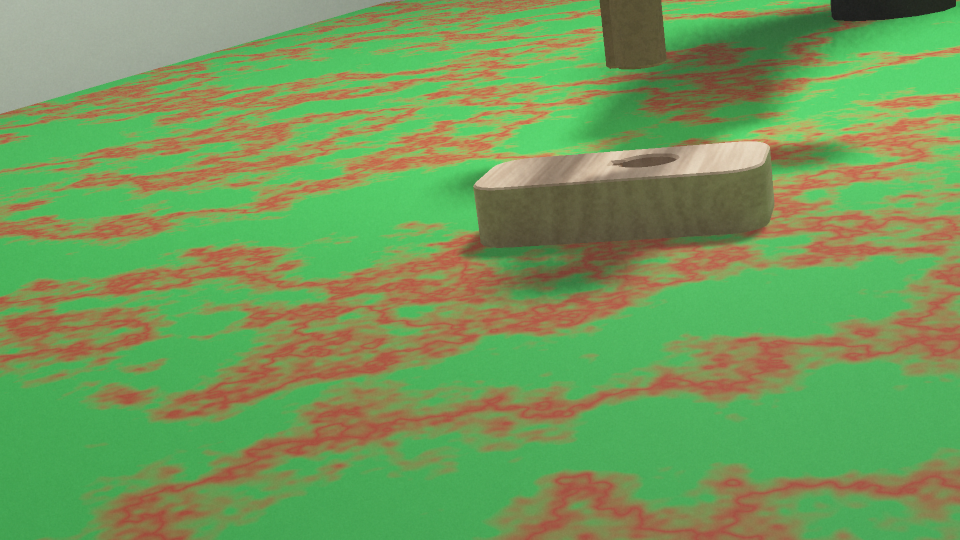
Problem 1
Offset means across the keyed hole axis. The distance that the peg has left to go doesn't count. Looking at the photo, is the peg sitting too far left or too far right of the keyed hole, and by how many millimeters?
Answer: Too far right, 1.1 mm
